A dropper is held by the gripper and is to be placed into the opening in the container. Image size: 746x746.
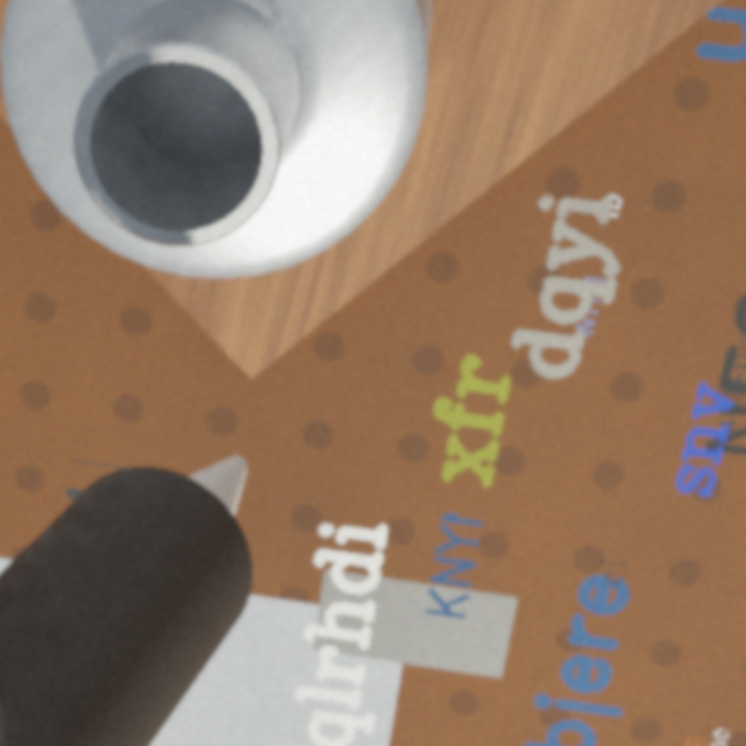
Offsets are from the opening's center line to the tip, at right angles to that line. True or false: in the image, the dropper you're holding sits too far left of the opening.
False
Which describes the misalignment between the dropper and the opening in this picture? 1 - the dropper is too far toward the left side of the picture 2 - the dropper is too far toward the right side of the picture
2
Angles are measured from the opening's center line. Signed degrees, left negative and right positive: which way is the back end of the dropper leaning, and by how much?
-12°
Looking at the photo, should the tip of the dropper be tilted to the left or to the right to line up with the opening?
To the left.
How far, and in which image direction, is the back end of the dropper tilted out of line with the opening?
12° to the left
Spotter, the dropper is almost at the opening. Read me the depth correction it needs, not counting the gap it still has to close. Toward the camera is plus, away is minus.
+23 mm
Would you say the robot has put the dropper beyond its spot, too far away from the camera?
Yes
